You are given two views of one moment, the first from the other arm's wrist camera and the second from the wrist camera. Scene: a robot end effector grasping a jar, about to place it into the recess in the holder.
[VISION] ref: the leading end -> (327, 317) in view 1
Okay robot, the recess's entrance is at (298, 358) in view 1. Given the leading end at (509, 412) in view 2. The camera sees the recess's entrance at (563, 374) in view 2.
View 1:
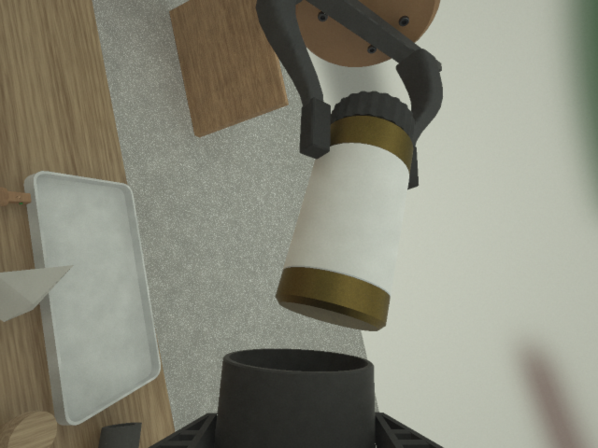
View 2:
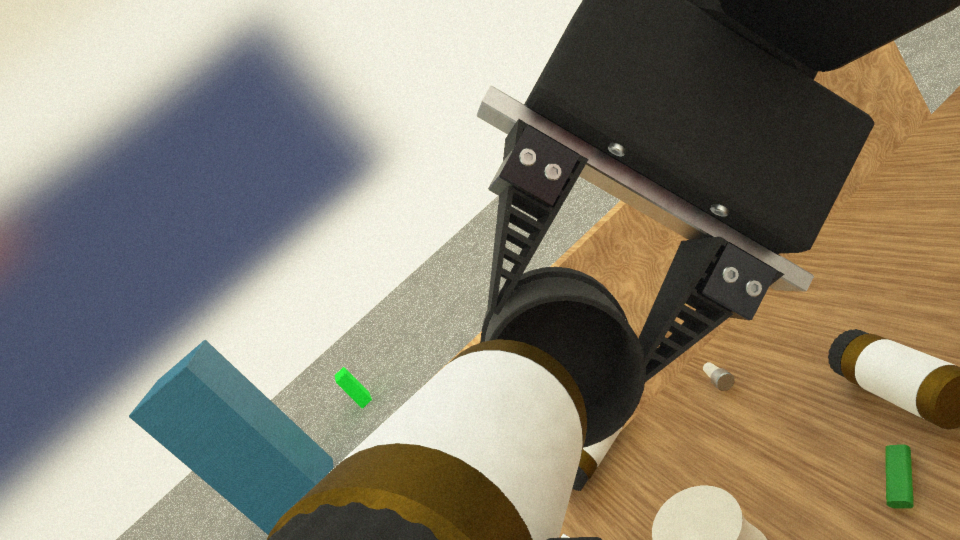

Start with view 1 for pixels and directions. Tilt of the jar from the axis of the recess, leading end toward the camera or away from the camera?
toward
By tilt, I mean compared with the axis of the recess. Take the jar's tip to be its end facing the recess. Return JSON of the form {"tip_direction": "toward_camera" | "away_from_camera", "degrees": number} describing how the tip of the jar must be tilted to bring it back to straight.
{"tip_direction": "away_from_camera", "degrees": 7}
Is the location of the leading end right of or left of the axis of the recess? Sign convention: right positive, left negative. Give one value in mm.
9.0
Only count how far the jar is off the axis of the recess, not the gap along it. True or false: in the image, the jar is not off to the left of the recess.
True
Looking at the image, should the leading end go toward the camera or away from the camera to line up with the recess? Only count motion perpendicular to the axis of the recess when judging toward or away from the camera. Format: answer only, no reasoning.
toward
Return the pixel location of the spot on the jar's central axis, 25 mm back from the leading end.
(342, 251)
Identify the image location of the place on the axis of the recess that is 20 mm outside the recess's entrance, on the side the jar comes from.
(301, 290)
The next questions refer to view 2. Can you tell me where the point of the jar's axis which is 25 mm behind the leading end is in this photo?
(481, 458)
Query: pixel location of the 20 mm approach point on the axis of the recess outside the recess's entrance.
(571, 404)
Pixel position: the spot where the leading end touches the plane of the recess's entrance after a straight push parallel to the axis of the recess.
(509, 394)
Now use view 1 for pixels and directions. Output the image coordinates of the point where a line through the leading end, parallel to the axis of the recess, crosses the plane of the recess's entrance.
(326, 353)
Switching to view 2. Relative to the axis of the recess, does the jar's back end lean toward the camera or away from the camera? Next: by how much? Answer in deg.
toward, 2°
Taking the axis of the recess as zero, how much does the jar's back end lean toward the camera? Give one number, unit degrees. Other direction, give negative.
2
